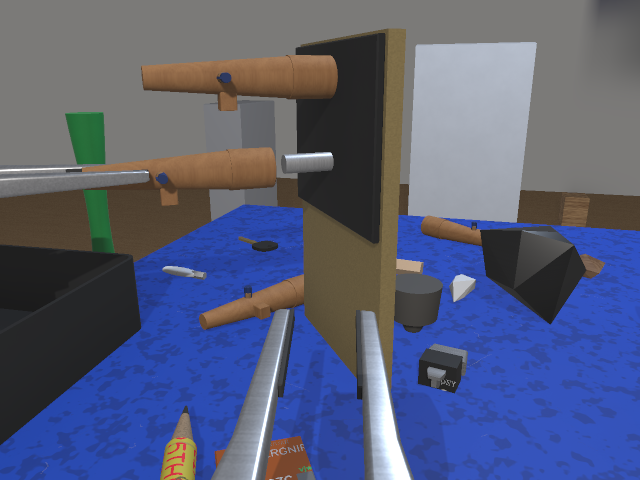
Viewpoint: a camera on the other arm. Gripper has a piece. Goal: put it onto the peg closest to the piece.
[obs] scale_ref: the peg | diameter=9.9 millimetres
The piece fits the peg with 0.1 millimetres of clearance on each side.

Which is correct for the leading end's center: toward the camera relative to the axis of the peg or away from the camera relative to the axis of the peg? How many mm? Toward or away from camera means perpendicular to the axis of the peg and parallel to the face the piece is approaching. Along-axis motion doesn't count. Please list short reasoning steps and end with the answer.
Leading end at (271, 167), peg at (283, 164)
Gap along the axis ≈ 4.8 mm
Pushed straight on, it lands at (280, 166)
Its miss has a component of 3.9 px away from the camera
Scale that way ≈ 0.54 px/mm
Offset = 3.9 / 0.54 = 7.2 mm
Final answer: away, 7.2 mm

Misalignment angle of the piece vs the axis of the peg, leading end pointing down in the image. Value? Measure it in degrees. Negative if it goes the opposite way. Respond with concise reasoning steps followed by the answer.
Leading end at (271, 167)
50 mm back along its center line: (174, 173)
If it were straight, that would be at (174, 173)
The difference has a component of 0.4 px up in the image
At about 2.03 px/mm, that's 0.4 / 2.03 = 0.2 mm
Its back end leans asin(0.2 / 50) = 0° that way
Final answer: 0

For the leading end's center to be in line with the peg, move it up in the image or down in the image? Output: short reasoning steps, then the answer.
Leading end at (271, 167), peg at (283, 164)
Gap along the axis ≈ 4.8 mm
Pushed straight on, it lands at (280, 166)
Its miss has a component of 2.3 px down in the image
Scale that way ≈ 1.92 px/mm
Offset = 2.3 / 1.92 = 1.2 mm
Final answer: up
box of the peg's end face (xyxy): [281, 154, 286, 173]
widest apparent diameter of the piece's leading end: 40 px
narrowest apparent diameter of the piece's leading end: 10 px
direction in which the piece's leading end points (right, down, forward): [0.94, -0.11, 0.33]
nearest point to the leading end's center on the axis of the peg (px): (274, 164)
